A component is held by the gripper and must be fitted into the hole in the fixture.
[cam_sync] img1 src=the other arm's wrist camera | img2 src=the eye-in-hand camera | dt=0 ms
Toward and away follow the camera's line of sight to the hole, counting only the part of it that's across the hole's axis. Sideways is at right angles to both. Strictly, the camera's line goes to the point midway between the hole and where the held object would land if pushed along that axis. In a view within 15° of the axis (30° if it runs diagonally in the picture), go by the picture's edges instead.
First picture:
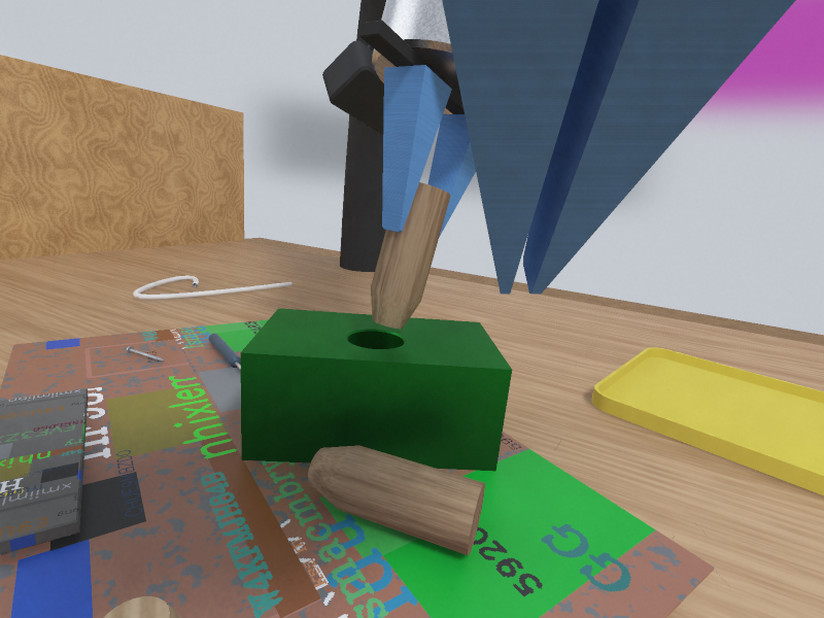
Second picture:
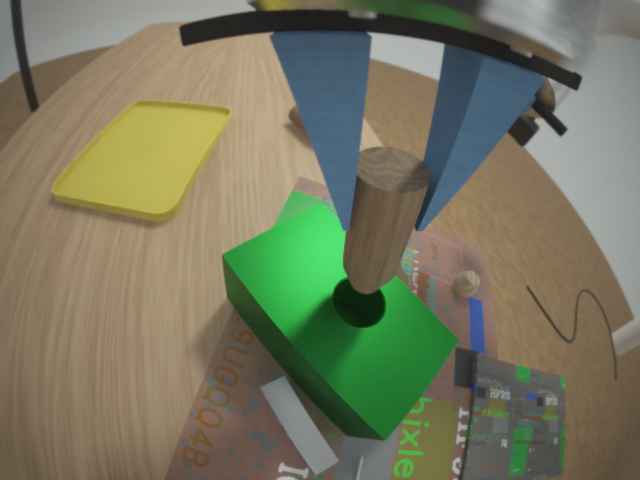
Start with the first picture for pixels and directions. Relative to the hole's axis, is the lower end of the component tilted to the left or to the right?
Left
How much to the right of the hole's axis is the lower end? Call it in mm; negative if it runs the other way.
5.6
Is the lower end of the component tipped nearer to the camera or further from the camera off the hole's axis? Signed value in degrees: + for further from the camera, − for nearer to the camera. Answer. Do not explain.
-9
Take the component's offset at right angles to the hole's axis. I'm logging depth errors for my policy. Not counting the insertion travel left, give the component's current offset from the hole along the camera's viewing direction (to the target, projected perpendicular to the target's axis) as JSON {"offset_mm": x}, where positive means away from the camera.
{"offset_mm": -4.8}
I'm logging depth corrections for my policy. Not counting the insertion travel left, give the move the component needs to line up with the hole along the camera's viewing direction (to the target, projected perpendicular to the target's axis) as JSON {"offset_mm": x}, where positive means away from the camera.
{"offset_mm": 4.8}
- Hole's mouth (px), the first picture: (375, 338)
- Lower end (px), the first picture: (387, 324)
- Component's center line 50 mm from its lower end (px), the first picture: (413, 231)
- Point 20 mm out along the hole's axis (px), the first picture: (378, 302)
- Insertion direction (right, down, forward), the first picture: [-0.09, 0.96, 0.26]
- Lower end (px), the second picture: (365, 280)
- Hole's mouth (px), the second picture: (360, 300)
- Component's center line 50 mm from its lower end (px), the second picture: (382, 213)
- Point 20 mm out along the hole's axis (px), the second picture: (374, 283)
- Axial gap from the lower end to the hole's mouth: 10.1 mm
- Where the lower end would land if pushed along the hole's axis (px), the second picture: (358, 288)
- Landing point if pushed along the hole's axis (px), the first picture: (386, 342)
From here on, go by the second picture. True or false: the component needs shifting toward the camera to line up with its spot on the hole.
True
